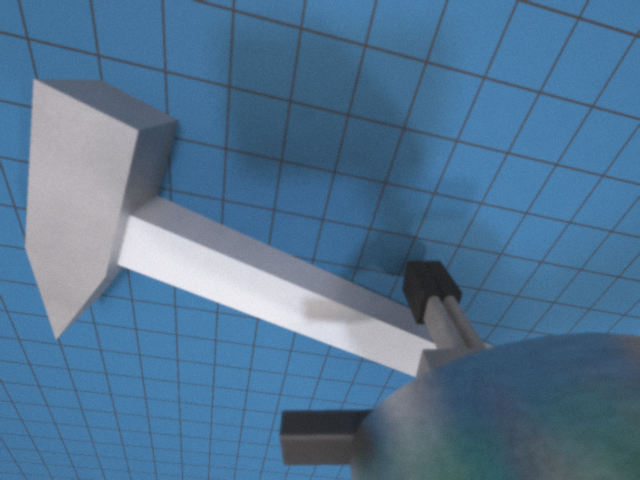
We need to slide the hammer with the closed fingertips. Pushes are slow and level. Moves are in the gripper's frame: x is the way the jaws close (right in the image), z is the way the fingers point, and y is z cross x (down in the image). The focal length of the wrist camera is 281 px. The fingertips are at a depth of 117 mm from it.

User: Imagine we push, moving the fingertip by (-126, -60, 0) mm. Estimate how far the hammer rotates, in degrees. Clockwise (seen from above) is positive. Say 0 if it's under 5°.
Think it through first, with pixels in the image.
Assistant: The push goes from (420, 275) to (46, 122).
In the image, it goes mostly left.
The center of mass is at (143, 229). Projected to the push's height, it's at (150, 223).
The push's line passes above the center of mass.
Pushing left, above the center of mass, turns it counterclockwise.
Answer: -41
